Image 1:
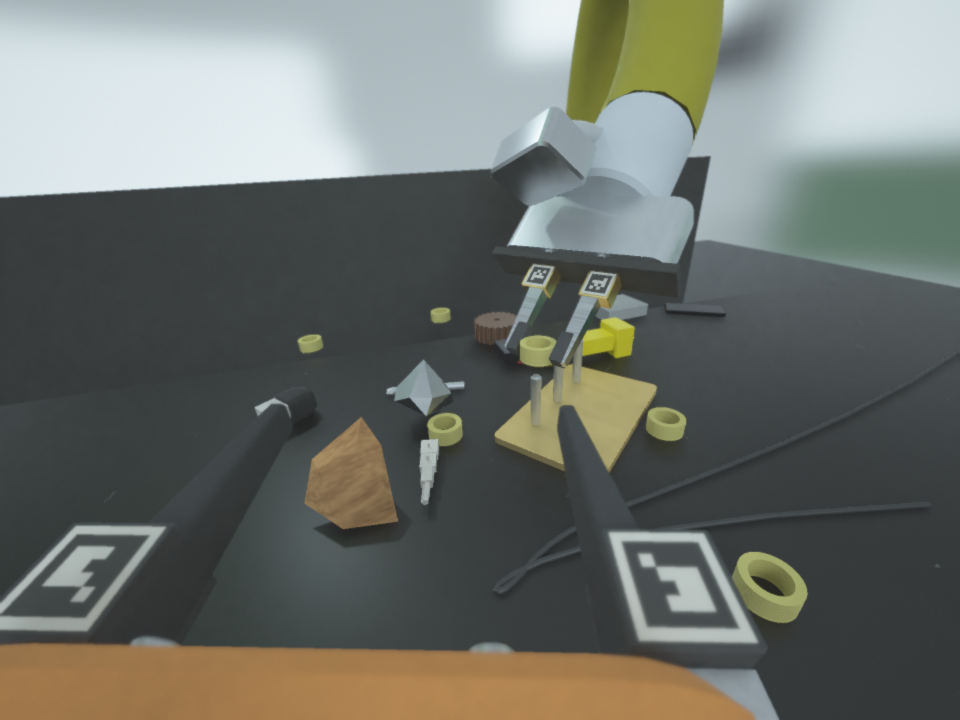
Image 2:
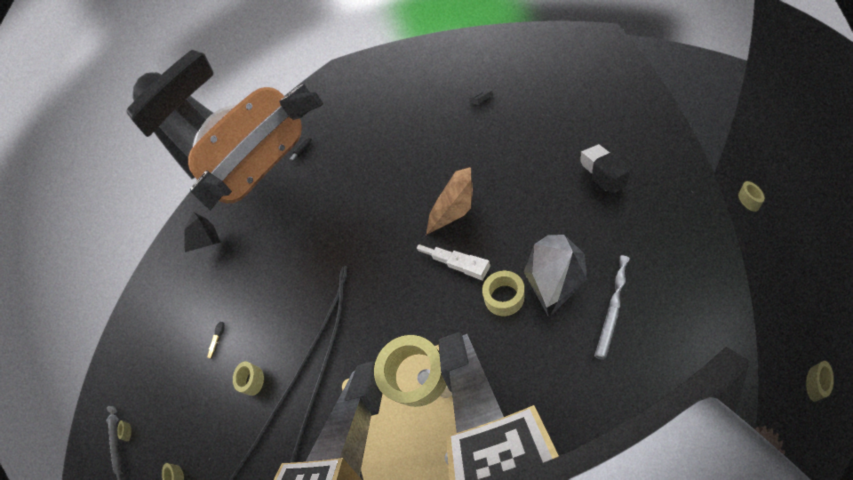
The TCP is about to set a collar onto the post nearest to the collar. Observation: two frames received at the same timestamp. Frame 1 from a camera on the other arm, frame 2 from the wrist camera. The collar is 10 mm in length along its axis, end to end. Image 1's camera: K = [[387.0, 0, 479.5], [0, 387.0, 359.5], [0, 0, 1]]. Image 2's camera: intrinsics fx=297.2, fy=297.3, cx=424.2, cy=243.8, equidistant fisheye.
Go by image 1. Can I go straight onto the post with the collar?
Yes. It's lined up and straight, so push it straight on.
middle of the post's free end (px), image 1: [536, 375]
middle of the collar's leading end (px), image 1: [538, 358]
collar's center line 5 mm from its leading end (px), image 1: [538, 350]
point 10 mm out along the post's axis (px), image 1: [536, 360]
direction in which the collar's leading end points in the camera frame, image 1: [0.05, 0.89, 0.44]
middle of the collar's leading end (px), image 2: [417, 375]
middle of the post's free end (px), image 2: [424, 376]
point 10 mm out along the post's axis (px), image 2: [415, 370]
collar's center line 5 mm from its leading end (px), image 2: [412, 371]
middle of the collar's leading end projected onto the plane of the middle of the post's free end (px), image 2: [426, 381]
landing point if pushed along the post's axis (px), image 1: [537, 374]
